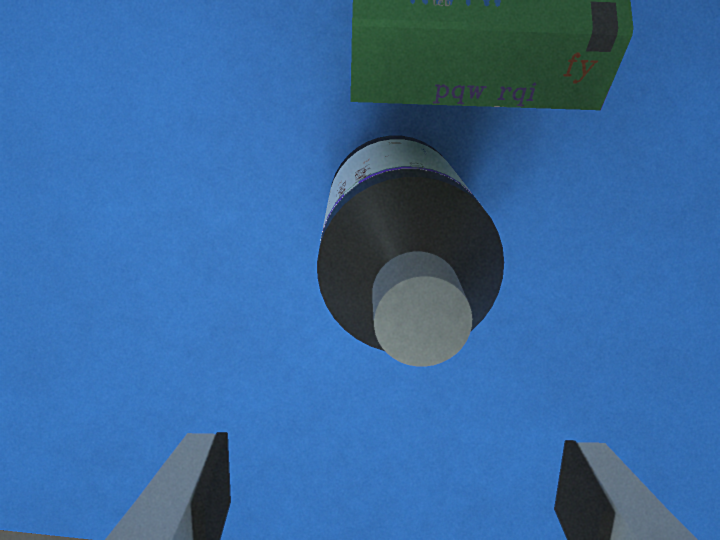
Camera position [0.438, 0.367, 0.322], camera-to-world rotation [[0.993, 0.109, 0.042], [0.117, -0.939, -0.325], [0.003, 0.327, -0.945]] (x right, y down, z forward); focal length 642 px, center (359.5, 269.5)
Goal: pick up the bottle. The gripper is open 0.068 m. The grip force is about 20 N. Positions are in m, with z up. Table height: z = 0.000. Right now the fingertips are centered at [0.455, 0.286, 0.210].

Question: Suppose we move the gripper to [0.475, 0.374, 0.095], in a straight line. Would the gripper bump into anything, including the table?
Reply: Yes

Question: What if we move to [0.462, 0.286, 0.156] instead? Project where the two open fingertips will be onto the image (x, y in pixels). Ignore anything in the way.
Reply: [291, 353] and [528, 359]
